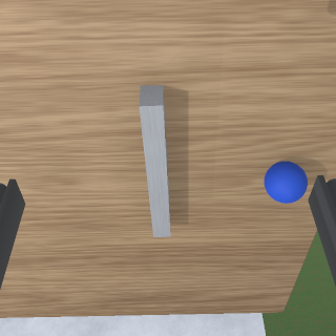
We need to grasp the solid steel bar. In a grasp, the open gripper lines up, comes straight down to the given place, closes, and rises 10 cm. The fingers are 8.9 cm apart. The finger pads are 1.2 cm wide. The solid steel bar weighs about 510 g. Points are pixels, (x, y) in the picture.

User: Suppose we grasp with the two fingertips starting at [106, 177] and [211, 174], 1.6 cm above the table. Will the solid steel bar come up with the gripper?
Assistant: Yes
